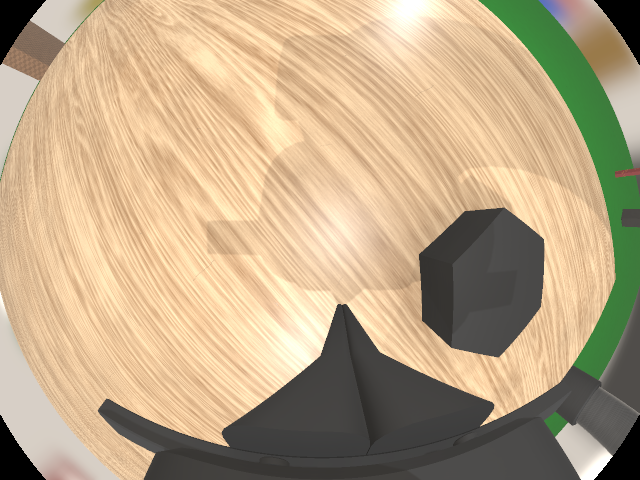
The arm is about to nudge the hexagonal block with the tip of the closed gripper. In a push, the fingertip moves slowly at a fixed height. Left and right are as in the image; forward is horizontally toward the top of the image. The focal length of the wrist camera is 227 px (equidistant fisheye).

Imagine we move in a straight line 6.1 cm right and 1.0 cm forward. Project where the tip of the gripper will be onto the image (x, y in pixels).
[461, 282]

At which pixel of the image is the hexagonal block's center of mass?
[486, 282]

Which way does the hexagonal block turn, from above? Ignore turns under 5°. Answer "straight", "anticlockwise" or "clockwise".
straight

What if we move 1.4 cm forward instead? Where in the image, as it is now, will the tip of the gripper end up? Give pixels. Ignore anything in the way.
[342, 279]
